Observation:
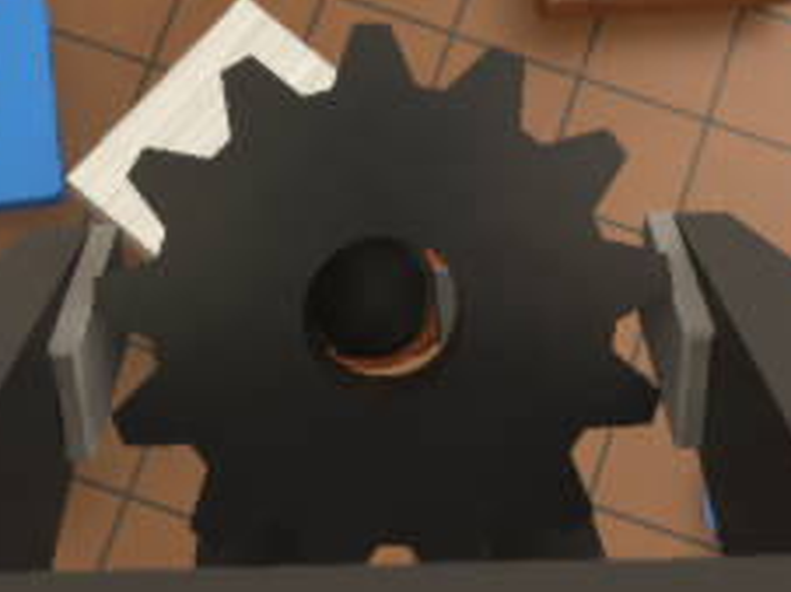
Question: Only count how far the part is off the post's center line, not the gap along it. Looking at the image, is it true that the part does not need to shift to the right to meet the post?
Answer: Yes

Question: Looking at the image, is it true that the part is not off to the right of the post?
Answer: No

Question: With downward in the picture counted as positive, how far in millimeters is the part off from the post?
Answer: +1.0 mm

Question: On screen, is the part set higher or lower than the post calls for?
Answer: lower
